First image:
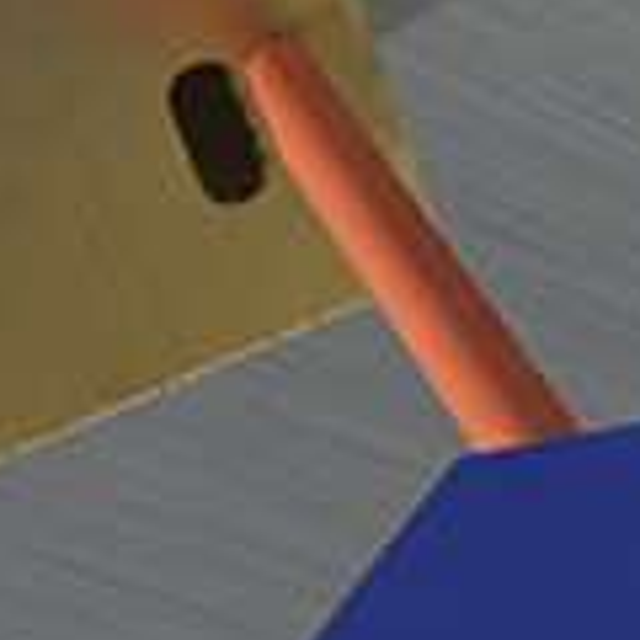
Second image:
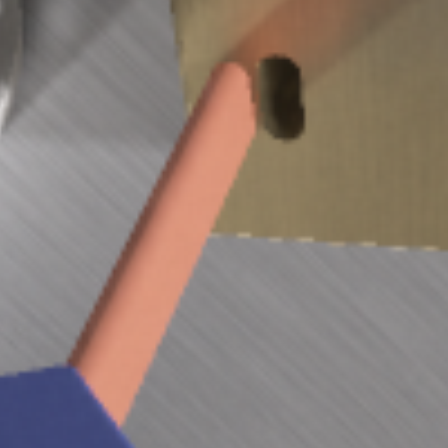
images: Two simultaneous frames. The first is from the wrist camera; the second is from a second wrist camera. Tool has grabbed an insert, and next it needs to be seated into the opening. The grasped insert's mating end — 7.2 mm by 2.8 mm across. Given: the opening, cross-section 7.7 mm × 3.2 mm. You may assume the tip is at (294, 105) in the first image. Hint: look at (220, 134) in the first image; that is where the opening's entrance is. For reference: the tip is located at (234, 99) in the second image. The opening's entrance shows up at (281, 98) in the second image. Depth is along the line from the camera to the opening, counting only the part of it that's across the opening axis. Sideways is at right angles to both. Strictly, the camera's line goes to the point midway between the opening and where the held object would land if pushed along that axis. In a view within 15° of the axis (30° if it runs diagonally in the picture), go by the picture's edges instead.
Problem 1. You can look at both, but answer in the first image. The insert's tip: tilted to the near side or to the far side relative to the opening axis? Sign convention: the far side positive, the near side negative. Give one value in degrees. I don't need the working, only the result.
1
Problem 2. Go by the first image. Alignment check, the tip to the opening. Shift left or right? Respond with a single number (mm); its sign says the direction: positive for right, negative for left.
-3
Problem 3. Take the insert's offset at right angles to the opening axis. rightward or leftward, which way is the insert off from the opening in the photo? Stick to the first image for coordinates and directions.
rightward
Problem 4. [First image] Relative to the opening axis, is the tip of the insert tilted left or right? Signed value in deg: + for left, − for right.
3
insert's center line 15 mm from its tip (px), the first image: (417, 284)
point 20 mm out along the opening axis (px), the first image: (360, 404)
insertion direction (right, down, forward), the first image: [-0.36, -0.57, 0.74]
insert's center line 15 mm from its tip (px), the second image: (171, 233)
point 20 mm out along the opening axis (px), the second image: (211, 279)
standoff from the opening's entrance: 0 mm
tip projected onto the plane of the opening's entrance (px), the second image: (235, 97)
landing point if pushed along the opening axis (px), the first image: (292, 102)
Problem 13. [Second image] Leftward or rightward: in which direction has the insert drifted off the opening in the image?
Leftward
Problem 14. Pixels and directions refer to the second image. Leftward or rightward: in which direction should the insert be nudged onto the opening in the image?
Rightward
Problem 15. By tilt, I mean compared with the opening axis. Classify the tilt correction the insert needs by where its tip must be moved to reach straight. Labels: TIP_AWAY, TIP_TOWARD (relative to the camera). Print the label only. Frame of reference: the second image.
TIP_AWAY
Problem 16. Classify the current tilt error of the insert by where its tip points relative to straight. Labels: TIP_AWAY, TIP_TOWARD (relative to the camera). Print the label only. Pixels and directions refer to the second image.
TIP_TOWARD
